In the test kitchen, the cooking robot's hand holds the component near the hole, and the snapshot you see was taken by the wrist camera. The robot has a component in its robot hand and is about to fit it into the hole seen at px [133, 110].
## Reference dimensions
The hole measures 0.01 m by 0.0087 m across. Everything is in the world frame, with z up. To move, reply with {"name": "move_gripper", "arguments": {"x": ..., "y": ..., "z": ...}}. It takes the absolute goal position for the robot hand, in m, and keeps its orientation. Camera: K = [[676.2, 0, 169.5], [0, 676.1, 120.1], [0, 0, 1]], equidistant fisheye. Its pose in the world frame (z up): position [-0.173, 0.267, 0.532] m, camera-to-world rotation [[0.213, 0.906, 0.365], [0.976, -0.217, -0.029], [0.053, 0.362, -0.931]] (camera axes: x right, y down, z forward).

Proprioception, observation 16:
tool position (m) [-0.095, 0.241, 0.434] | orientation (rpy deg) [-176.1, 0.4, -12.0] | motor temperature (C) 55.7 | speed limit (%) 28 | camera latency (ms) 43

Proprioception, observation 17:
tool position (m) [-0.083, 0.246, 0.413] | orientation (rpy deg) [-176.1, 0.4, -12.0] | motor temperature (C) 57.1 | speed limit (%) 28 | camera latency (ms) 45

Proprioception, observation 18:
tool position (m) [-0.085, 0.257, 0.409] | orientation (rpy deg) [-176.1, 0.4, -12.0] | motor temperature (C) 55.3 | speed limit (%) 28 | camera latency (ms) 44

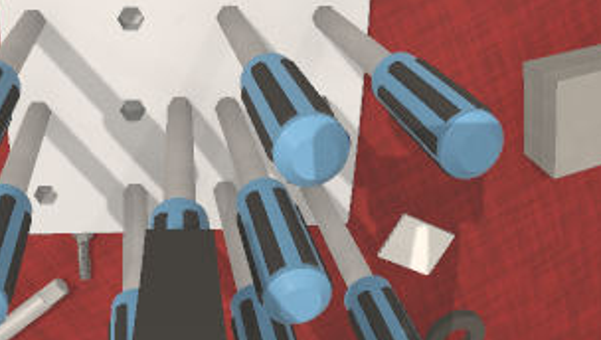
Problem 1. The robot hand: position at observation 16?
[-0.095, 0.241, 0.434]
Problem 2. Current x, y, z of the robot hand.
[-0.085, 0.257, 0.409]
